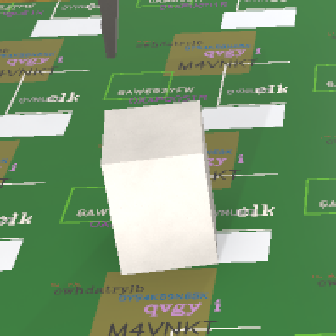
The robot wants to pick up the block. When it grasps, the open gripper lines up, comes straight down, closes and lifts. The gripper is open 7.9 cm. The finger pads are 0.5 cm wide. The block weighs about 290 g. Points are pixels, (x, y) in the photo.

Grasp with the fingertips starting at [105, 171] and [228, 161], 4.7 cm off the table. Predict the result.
It's held firmly, and lifts cleanly.
